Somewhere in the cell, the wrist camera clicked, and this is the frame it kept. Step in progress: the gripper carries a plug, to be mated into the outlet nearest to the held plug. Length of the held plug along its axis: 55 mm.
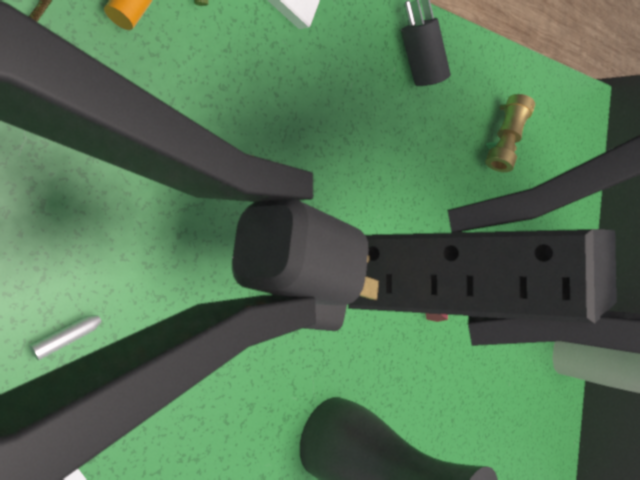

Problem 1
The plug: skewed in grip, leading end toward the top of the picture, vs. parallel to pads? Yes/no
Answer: no
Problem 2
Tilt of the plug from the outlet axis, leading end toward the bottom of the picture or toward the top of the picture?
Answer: down
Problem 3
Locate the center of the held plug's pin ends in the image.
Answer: (361, 275)
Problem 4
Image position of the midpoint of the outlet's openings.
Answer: (373, 269)
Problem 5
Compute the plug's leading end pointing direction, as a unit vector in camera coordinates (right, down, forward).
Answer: [0.57, 0.22, 0.79]
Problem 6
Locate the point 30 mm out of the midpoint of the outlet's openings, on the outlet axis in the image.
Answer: (330, 274)
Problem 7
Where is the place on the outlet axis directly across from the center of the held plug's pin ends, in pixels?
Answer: (359, 270)
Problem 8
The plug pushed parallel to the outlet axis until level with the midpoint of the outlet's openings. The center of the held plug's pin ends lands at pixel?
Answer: (375, 273)
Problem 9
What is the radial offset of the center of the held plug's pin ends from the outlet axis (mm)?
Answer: 1.8 mm
